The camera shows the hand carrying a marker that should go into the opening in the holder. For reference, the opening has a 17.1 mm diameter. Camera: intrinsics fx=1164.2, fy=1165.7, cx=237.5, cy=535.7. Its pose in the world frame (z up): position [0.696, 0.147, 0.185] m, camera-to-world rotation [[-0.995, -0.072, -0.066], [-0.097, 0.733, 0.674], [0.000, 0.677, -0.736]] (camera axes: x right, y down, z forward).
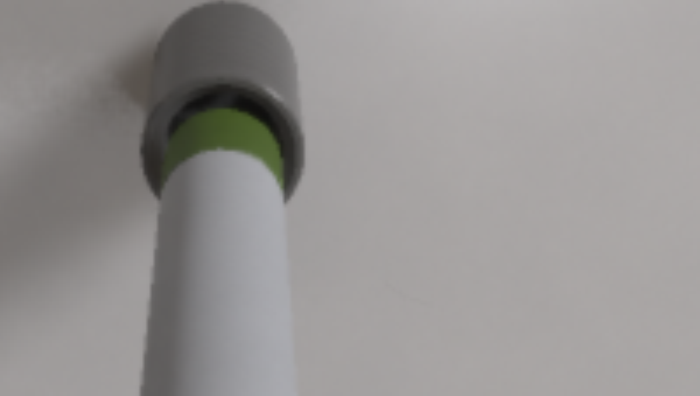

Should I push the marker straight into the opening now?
Yes. It's lined up and straight, so push it straight in.

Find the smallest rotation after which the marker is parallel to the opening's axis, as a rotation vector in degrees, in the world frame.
[0, 0, 0]

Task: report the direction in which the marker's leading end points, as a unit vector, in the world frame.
[0.00, 0.00, -1.00]

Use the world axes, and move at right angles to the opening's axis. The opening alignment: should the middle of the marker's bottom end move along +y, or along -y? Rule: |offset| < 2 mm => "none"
none

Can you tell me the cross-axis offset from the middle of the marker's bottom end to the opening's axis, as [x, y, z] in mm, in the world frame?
[0.0, 0.0, 0.0]
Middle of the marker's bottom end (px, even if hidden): (222, 163)
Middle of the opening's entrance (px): (222, 157)
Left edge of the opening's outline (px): (161, 155)
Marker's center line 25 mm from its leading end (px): (221, 254)
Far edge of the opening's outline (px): (221, 213)
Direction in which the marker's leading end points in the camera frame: [0.00, -0.68, 0.73]
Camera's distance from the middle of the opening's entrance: 17.1 cm
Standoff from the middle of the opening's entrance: 2.0 mm
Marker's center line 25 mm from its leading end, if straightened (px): (220, 253)
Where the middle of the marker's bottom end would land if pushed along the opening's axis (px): (222, 157)
